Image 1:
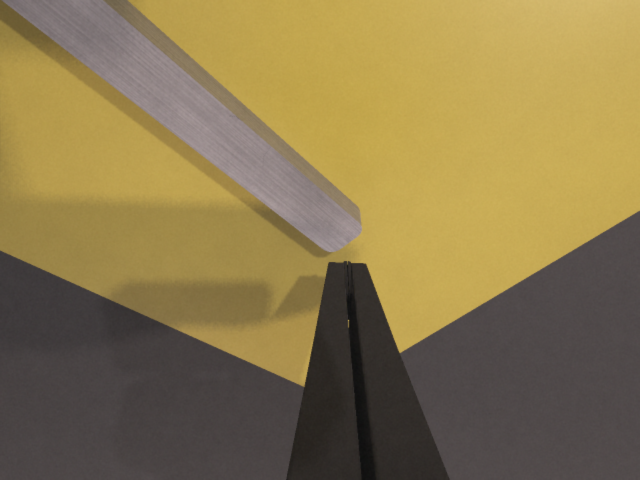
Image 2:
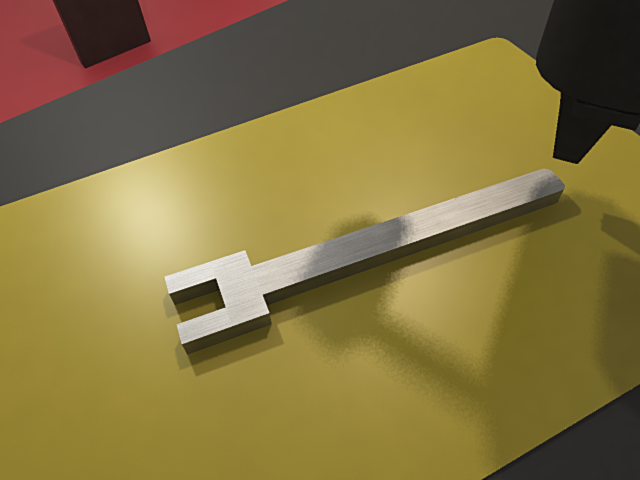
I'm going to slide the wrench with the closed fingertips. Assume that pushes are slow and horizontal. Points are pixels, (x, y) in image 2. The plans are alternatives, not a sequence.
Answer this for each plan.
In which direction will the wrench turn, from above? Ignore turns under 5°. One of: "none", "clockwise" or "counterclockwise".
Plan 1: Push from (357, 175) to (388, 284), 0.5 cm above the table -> clockwise
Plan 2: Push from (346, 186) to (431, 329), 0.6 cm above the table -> clockwise
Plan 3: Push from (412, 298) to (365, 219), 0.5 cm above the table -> counterclockwise
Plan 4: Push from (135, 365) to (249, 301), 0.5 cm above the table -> none
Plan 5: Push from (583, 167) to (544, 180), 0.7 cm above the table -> none
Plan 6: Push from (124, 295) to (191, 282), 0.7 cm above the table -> none
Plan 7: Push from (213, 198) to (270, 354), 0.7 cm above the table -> counterclockwise
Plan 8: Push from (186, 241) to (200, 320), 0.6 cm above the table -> counterclockwise
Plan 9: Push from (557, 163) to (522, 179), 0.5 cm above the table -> none
